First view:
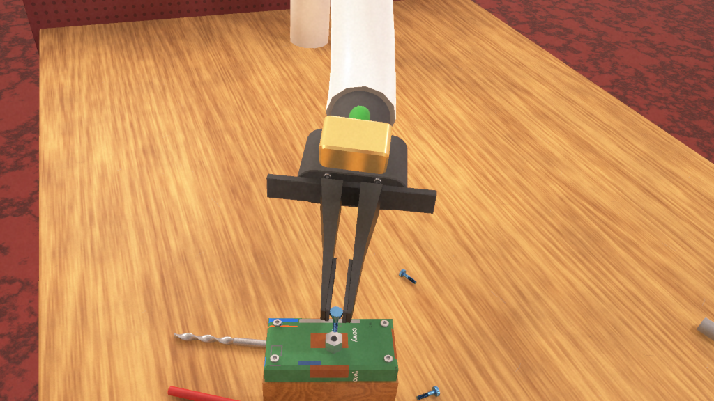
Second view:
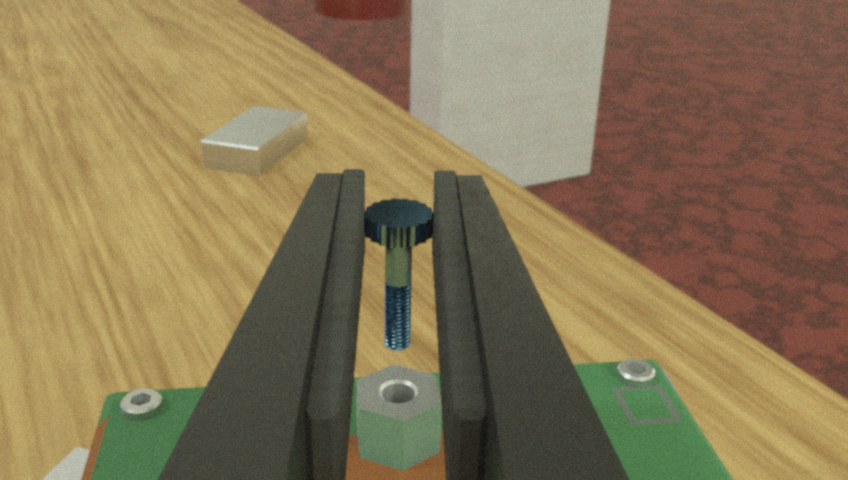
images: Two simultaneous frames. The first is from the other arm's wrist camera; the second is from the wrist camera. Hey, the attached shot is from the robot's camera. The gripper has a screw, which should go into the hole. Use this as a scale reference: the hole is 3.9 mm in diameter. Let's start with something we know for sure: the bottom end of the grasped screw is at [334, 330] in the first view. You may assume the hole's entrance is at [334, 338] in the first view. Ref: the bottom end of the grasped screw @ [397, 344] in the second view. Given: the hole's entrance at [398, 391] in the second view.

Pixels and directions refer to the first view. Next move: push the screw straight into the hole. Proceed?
Yes. It's lined up and straight, so guide it straight in.
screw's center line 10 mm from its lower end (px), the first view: [335, 318]
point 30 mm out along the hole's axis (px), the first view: [336, 302]
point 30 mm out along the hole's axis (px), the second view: [401, 146]
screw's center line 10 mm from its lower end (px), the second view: [398, 265]
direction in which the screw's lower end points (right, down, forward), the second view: [-0.02, 0.89, 0.45]
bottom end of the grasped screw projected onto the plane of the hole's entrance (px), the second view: [396, 392]
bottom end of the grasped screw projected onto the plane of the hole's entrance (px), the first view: [334, 338]
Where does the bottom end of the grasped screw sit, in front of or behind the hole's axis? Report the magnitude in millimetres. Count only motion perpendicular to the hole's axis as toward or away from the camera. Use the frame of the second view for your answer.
0 mm
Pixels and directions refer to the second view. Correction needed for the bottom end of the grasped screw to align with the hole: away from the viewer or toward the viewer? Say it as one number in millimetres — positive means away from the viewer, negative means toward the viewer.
0
